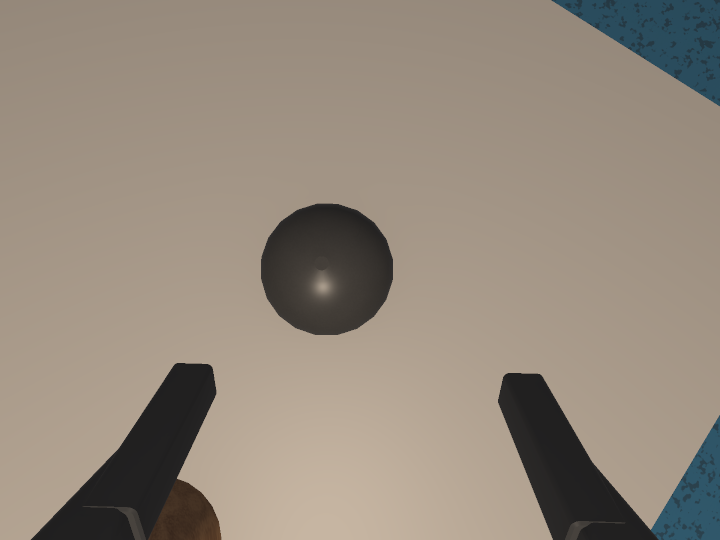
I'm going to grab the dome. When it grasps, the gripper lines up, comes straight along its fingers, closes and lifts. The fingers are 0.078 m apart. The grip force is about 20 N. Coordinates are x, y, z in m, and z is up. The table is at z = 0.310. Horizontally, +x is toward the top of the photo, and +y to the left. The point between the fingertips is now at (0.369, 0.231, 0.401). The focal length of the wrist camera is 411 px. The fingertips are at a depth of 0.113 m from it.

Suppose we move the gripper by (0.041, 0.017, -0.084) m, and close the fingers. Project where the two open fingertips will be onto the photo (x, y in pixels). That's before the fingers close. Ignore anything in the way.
(243, 260) and (403, 265)

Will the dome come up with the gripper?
Yes
